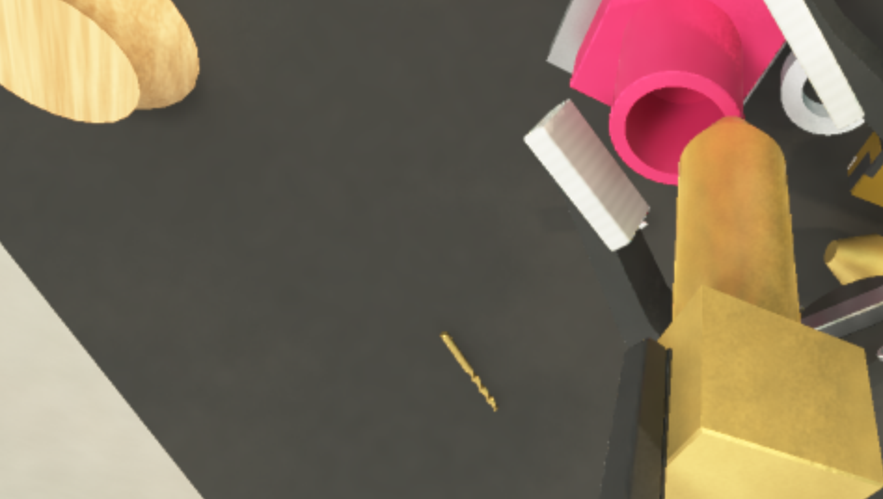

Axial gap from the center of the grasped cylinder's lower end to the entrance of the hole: 2.0 mm
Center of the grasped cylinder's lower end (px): (731, 132)
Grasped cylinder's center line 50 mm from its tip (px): (734, 270)

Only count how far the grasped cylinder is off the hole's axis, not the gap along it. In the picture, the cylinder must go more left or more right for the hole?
More left

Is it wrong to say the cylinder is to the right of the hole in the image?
No
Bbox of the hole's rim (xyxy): [624, 86, 728, 174]
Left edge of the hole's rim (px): (624, 130)
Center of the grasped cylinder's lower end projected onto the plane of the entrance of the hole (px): (731, 127)

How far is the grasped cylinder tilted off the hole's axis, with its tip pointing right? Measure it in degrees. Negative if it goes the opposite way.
-1
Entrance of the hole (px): (676, 132)
